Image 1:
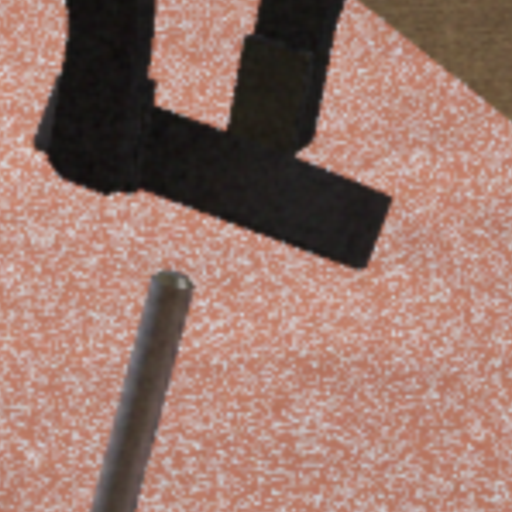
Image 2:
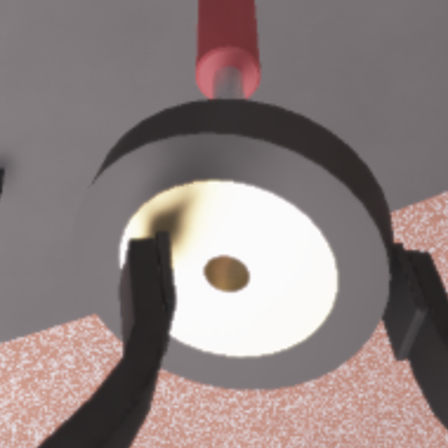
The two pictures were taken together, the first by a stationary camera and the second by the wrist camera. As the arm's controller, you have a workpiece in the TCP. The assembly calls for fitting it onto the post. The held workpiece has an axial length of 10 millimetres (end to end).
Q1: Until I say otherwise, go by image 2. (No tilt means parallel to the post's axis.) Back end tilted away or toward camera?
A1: toward
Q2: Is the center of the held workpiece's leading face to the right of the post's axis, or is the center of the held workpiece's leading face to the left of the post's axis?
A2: Right
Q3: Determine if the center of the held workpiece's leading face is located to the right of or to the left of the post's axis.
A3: Right
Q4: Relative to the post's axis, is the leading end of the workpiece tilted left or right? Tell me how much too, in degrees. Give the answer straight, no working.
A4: Right, 10.8°
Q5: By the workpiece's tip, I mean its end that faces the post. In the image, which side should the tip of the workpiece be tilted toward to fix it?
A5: Left
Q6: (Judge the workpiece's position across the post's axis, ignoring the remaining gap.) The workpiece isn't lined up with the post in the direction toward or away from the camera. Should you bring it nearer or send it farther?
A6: Farther
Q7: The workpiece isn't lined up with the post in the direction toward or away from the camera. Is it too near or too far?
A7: Too near
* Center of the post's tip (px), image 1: (175, 273)
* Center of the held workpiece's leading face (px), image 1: (196, 210)
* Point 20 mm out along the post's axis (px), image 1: (213, 127)
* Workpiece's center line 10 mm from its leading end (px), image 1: (223, 137)
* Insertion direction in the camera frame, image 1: [-0.23, 0.95, 0.19]
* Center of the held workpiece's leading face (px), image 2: (239, 231)
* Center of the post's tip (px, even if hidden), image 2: (229, 201)
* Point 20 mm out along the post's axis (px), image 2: (229, 285)
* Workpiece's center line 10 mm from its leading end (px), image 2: (227, 273)
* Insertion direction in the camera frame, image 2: [0.14, -0.53, 0.84]
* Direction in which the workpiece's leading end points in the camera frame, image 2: [0.33, -0.49, 0.81]
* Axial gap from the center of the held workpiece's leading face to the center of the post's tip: 9.2 mm
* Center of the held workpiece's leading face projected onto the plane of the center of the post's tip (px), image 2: (239, 195)
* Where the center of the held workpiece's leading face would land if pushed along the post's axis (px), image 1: (178, 277)
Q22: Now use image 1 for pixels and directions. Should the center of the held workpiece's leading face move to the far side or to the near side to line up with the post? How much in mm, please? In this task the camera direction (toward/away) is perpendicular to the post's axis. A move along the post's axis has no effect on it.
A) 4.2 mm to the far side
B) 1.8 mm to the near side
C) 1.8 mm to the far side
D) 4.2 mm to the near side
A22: C
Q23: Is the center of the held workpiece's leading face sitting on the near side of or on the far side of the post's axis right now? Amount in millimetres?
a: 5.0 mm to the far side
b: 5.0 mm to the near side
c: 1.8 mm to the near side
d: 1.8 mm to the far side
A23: c
